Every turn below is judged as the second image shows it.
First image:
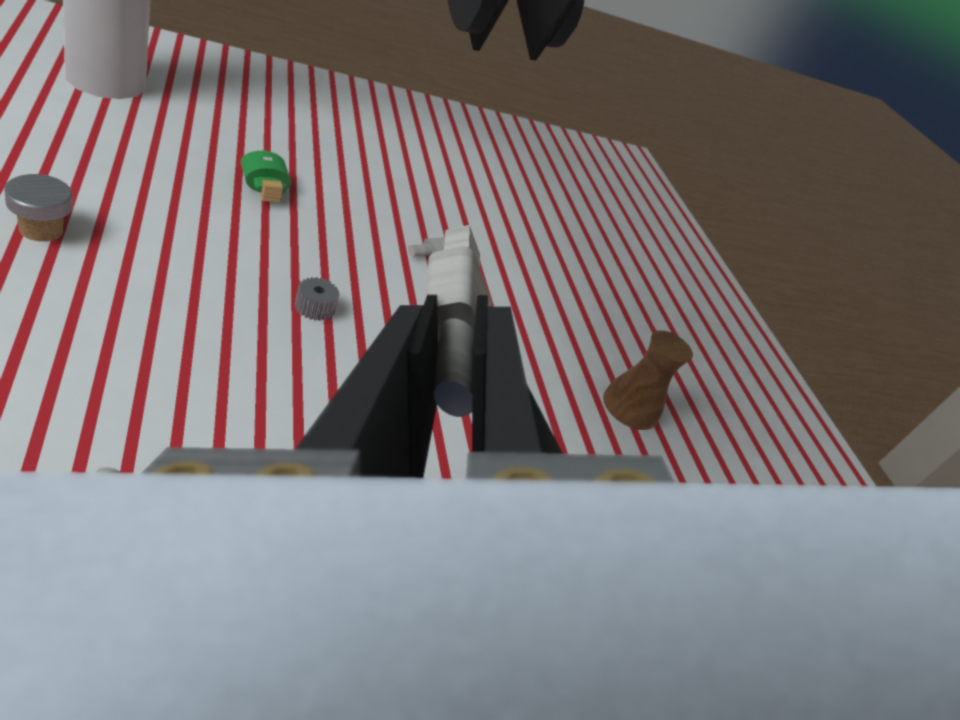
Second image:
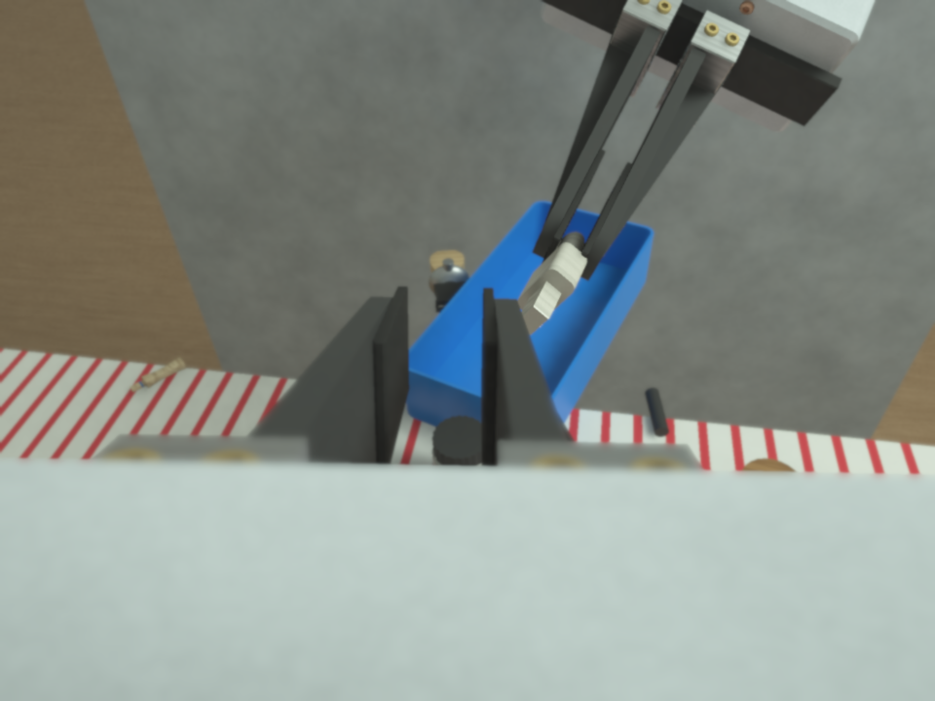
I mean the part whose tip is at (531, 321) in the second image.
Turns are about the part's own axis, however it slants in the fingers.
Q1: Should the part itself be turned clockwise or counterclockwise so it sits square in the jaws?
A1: Counterclockwise
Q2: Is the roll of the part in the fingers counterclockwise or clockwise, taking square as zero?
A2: Clockwise
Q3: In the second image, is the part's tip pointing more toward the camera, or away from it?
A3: Toward
